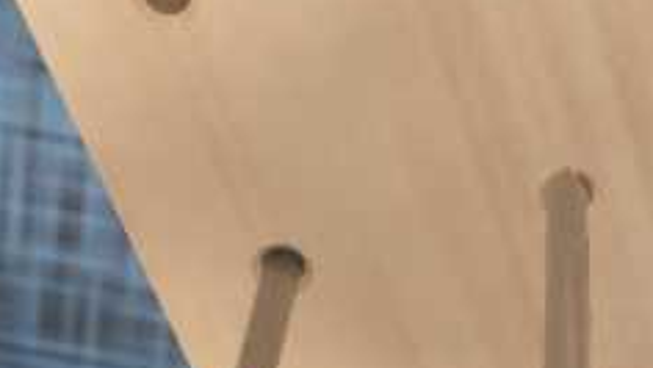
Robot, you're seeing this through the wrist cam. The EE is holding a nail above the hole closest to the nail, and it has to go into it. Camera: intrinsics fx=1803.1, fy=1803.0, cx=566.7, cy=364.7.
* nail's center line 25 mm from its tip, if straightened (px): (567,345)
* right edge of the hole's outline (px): (593,197)
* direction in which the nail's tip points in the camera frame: [0.00, -0.55, 0.84]
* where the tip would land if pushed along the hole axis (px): (567,157)
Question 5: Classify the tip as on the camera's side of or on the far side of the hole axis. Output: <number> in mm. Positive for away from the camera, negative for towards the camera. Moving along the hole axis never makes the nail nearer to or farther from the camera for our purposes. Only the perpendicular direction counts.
-3.5
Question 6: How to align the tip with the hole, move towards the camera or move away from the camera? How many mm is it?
away, 3.5 mm
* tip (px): (567,168)
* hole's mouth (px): (571,197)
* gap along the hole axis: 1.9 mm
